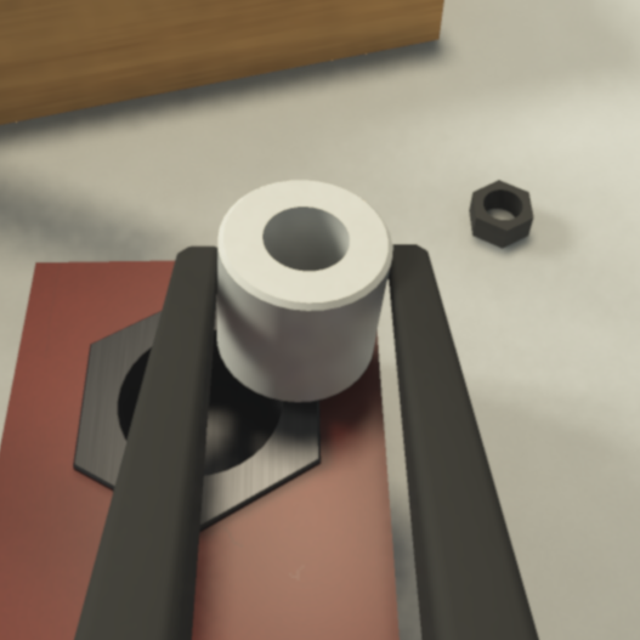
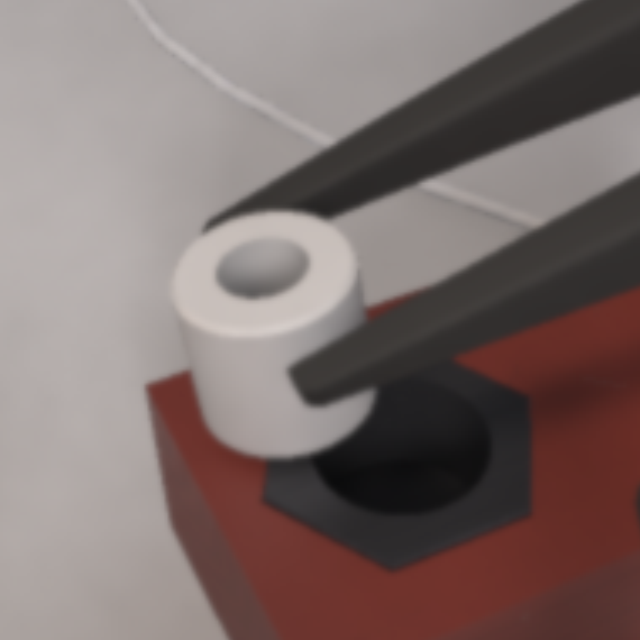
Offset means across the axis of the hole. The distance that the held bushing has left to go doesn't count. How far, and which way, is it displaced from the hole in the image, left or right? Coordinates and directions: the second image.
16 mm left
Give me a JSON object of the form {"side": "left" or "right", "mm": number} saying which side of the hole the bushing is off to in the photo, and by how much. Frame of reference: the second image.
{"side": "left", "mm": 16}
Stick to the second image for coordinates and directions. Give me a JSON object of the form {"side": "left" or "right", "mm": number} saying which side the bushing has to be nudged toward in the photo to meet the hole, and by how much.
{"side": "right", "mm": 16}
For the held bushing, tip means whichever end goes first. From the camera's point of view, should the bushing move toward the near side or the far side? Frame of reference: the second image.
Toward the near side.
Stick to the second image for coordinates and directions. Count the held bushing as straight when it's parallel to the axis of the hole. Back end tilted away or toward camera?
away
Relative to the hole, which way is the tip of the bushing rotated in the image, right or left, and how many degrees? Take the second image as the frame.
Right, 6 degrees
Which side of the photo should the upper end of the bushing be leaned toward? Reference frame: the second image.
The right.
